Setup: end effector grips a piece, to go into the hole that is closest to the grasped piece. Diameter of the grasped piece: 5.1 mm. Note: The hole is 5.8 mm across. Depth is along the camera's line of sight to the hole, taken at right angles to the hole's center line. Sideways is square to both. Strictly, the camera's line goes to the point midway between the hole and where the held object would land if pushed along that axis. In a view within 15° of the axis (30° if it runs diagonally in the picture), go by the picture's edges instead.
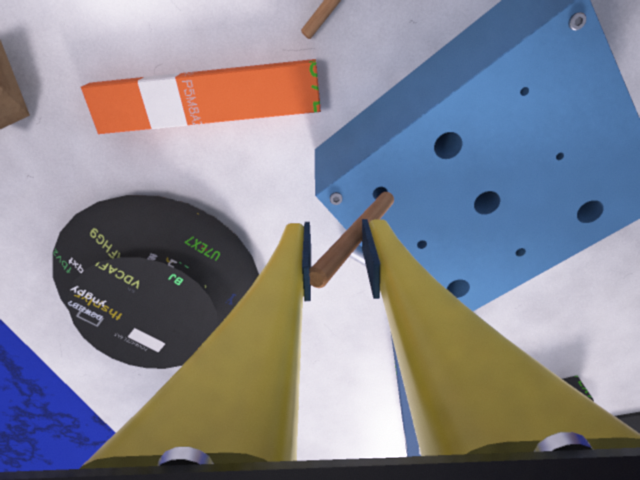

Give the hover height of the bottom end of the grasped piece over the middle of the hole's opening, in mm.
10.3 mm

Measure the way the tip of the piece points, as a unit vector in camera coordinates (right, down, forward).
[0.39, -0.37, 0.84]

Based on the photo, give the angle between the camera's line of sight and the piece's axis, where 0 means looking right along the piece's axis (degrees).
23°

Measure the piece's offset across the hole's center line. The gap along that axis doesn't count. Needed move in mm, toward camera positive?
-2.6 mm

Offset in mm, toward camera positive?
2.6 mm

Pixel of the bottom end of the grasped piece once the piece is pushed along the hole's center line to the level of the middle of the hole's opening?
[383, 186]

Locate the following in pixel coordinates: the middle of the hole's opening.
[380, 193]

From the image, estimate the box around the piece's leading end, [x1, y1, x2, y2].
[381, 193, 392, 203]

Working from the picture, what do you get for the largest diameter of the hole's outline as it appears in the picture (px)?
16 px

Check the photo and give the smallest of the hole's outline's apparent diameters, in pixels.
14 px

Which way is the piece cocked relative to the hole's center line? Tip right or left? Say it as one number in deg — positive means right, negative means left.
20

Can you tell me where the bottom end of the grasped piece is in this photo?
[387, 198]

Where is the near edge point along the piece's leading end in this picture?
[386, 193]

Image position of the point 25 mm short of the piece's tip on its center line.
[365, 223]

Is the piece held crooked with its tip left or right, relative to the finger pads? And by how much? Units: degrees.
right, 24°

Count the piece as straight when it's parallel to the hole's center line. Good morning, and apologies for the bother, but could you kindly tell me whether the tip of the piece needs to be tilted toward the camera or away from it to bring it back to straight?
Toward

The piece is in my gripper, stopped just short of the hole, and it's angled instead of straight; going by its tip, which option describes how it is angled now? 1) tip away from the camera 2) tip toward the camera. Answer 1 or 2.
1
